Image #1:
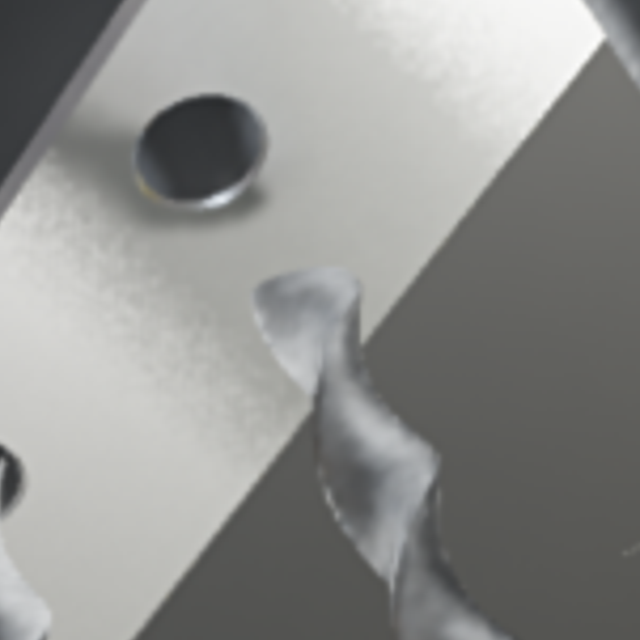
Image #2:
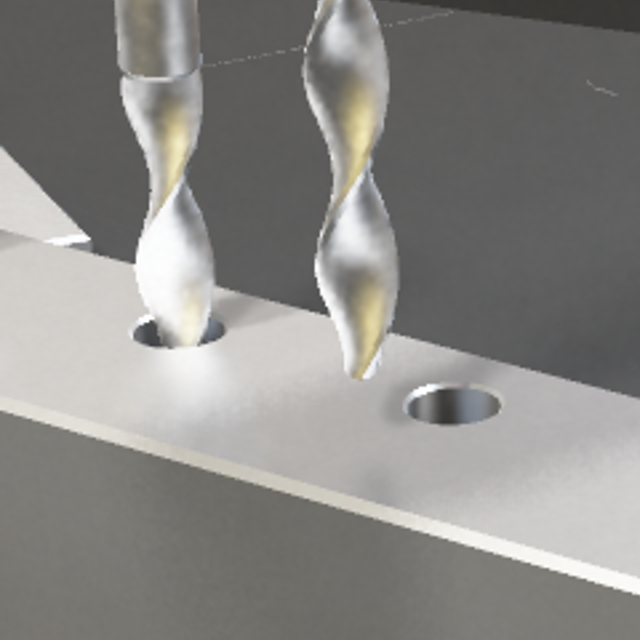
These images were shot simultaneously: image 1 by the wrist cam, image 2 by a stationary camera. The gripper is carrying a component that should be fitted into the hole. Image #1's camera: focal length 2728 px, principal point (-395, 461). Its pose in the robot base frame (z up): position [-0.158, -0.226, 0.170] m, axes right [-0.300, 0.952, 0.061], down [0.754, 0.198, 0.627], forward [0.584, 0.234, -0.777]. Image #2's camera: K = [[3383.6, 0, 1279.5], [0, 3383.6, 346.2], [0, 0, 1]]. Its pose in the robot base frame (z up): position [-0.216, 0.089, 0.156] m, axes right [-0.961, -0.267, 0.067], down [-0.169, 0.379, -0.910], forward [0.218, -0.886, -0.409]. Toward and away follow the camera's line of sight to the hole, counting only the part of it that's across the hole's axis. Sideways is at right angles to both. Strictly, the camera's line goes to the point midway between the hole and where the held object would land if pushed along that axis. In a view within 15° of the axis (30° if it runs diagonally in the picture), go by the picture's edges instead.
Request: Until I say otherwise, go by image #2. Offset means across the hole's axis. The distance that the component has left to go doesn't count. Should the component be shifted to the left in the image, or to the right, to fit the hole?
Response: It should be shifted to the right.
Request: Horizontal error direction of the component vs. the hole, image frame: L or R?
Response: L
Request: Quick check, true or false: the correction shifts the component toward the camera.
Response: False
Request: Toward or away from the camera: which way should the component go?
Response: Away from the camera
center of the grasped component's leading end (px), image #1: (302, 288)
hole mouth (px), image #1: (200, 152)
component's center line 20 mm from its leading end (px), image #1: (388, 489)
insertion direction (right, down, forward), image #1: [-0.06, -0.63, 0.78]
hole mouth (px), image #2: (454, 403)
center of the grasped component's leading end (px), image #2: (362, 363)
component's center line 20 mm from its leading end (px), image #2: (350, 142)
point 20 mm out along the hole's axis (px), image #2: (446, 191)
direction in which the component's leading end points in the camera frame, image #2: [-0.06, 0.91, 0.40]
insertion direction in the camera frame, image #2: [-0.07, 0.91, 0.41]
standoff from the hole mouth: 6.3 mm
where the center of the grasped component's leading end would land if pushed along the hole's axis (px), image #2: (365, 429)
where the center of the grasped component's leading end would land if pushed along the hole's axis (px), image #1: (277, 232)
